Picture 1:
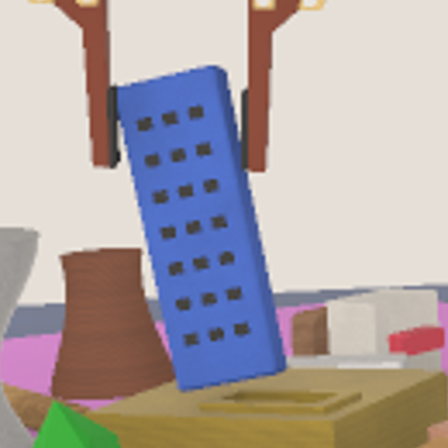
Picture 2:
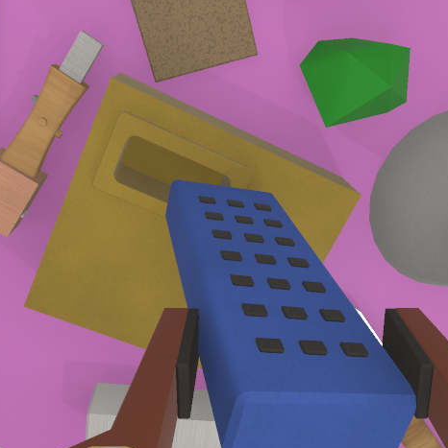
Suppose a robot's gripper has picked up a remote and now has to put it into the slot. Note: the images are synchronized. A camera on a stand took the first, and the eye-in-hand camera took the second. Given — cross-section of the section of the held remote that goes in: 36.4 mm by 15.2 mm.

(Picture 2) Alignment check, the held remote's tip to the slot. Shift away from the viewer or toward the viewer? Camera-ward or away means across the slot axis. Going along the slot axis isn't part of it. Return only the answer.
toward
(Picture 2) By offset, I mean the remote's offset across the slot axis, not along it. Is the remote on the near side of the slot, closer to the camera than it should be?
No
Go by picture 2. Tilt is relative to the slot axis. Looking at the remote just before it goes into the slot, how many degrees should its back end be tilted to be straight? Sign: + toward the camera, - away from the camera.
+7°
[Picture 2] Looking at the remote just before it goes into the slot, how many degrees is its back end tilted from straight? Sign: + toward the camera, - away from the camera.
-7°
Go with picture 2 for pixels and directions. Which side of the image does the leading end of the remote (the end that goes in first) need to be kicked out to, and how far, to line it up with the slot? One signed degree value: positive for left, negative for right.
-8°
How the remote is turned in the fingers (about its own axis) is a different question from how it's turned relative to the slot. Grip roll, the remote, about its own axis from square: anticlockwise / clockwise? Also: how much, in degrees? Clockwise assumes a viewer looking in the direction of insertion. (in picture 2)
13 deg clockwise
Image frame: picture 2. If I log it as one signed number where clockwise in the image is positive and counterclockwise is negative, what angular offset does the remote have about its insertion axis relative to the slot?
-13°
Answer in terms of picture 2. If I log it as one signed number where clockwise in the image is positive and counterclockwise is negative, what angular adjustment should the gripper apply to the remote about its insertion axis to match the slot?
13°
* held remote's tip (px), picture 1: (233,381)
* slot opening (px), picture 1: (279,396)
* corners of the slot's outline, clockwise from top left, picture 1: (217,400), (242,390), (342,392), (318,403)
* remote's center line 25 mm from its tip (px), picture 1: (218,309)
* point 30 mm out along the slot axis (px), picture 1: (272,307)
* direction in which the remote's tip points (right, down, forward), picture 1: [0.20, 0.96, 0.18]
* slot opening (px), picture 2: (173,179)
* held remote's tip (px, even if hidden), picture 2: (219,205)
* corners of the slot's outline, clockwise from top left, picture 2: (129,132), (234,179), (213,222), (110,179)
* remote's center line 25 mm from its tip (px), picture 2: (235,237)
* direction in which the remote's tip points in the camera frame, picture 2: [-0.22, -0.46, 0.86]
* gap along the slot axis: 4 mm
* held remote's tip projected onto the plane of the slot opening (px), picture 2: (219,201)
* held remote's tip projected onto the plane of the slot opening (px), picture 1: (235,394)
